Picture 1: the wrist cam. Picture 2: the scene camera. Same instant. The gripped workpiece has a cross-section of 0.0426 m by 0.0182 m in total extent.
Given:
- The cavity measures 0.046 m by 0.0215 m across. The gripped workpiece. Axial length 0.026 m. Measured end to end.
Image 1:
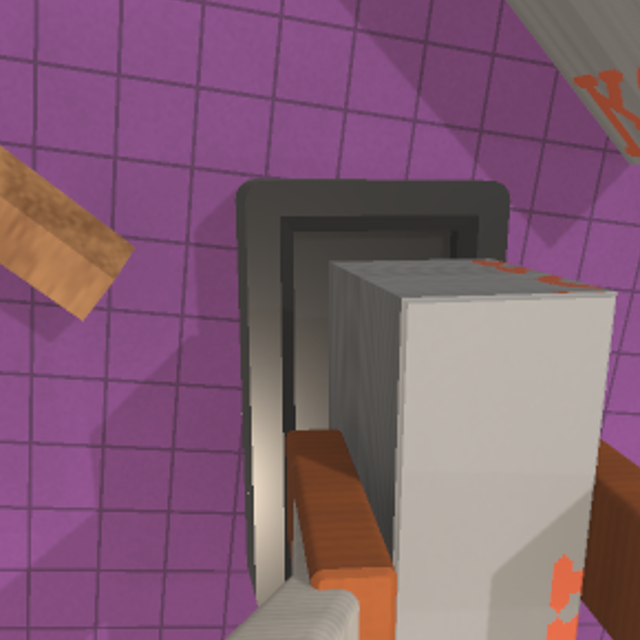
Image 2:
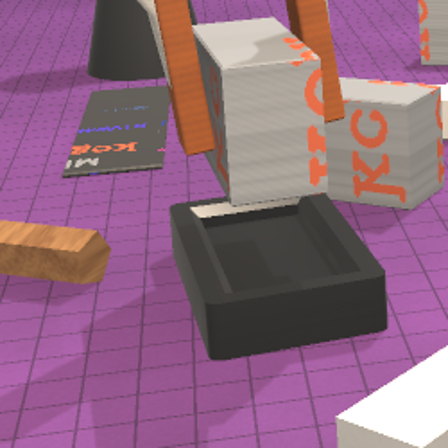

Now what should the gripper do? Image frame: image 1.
It's lined up and straight, so push it straight in.
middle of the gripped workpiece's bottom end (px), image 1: [403, 446]
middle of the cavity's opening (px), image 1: [377, 410]
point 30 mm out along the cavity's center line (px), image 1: [459, 494]
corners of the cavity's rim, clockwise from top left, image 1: [296, 233], [463, 231], [445, 558], [299, 572]
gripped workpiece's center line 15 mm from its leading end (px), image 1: [449, 494]
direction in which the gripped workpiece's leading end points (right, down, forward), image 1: [-0.22, -0.31, 0.92]
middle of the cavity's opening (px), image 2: [268, 237]
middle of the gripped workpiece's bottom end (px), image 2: [259, 168]
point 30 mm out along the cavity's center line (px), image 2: [258, 93]
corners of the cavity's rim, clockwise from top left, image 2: [199, 209], [297, 195], [348, 268], [234, 287]
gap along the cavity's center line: 14.7 mm
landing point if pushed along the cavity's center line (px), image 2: [264, 237]
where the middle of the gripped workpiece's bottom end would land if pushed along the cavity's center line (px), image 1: [370, 411]
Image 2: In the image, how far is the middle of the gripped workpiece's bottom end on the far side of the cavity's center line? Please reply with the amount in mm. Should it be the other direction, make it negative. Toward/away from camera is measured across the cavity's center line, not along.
-0.3
